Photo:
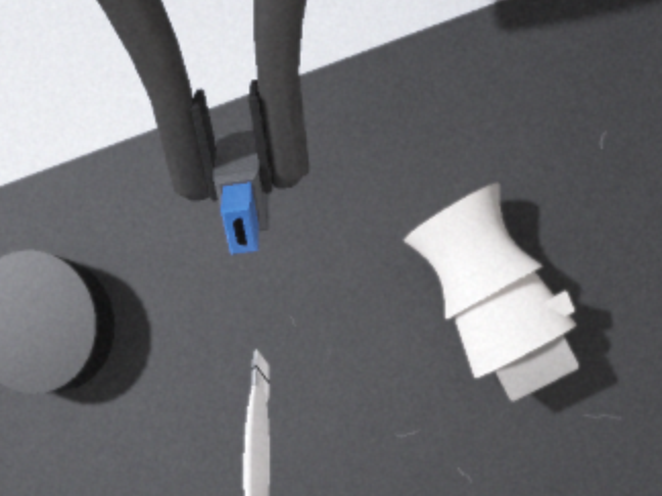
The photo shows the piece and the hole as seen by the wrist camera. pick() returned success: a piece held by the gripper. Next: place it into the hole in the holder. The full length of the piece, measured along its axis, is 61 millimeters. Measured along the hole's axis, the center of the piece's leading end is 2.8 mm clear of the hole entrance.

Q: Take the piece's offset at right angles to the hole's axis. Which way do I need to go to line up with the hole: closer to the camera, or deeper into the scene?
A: Closer to the camera.
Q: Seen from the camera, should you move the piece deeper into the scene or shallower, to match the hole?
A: Shallower
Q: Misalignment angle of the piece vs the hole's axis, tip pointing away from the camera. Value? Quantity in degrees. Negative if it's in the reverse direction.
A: 0
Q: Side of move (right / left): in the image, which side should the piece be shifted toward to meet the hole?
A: Left
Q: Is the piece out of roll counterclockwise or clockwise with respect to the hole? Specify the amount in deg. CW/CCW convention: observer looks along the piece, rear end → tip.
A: counterclockwise, 20 degrees
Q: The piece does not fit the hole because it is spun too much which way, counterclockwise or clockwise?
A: counterclockwise
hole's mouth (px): (239,232)
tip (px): (260,358)
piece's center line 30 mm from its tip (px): (256,479)
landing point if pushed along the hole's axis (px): (260,348)
